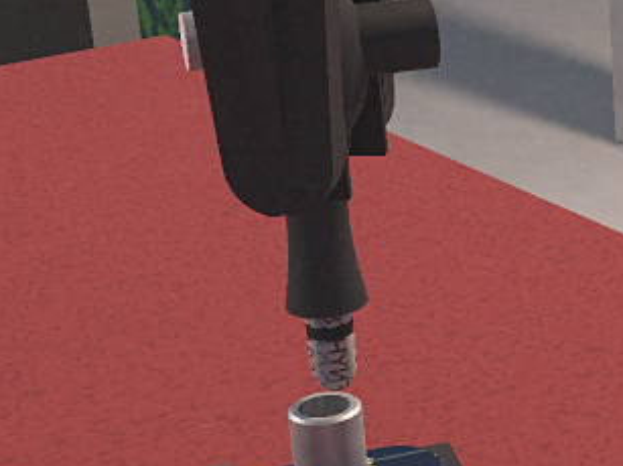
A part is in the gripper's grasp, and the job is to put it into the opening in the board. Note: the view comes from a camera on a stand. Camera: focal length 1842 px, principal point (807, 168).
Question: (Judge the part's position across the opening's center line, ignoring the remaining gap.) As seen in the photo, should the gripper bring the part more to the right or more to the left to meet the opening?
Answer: It should bring it more to the left.

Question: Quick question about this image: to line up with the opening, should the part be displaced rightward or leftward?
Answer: It should be displaced leftward.

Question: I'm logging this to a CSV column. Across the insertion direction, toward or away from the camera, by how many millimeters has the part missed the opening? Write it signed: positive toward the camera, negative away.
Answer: -1.6
